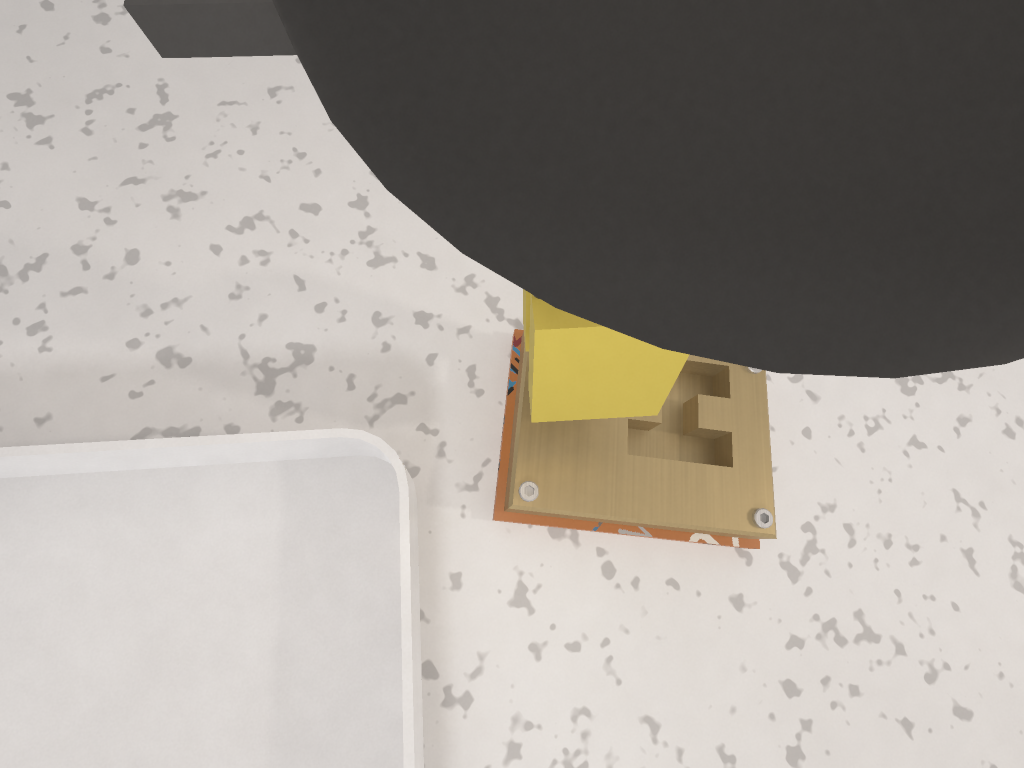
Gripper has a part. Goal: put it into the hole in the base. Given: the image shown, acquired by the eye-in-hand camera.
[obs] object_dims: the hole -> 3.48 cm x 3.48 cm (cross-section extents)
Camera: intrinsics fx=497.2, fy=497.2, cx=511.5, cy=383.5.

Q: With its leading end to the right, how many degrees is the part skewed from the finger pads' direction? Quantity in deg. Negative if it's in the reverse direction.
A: 1
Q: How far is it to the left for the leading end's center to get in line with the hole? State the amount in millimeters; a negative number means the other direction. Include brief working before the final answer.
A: Leading end at [586, 365], hole at [680, 408]
Gap along the axis ≈ 18.6 mm
Pushed straight in, it lands at [571, 385]
Its miss has a component of 107.0 px to the left
Scale that way ≈ 2.97 px/mm
Offset = 107.0 / 2.97 = 36.0 mm
Answer: -36.0
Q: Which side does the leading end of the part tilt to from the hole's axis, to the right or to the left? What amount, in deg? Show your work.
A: Leading end at [586, 365]
10 mm back along its center line: [590, 345]
If it were straight, that would be at [595, 352]
The difference has a component of 4.5 px to the left
At about 3.61 px/mm, that's 4.5 / 3.61 = 1.2 mm
Its tail end leans asin(1.2 / 10) = 7° that way, so its leading end points to the right
Answer: 7° right
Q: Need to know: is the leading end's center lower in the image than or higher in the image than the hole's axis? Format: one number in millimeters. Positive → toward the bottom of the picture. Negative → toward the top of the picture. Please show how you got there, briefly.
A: Leading end at [586, 365], hole at [680, 408]
Gap along the axis ≈ 18.6 mm
Pushed straight in, it lands at [571, 385]
Its miss has a component of 20.0 px toward the top of the picture
Scale that way ≈ 2.95 px/mm
Offset = 20.0 / 2.95 = 6.8 mm
Answer: -6.8
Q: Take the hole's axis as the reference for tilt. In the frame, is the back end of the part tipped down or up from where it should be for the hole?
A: up
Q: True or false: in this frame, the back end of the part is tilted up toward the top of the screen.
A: True
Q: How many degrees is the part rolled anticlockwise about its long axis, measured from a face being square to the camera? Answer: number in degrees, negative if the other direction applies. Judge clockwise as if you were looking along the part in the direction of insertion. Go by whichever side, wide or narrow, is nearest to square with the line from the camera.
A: 17
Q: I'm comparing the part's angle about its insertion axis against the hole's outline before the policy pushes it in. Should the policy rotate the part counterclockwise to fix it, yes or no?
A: No.
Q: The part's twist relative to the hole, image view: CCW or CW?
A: CCW
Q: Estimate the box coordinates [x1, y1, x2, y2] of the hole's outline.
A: [627, 352, 732, 467]
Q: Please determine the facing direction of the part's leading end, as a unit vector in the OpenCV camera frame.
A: [0.02, 0.50, 0.87]
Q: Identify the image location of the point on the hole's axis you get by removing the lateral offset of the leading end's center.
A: [707, 391]
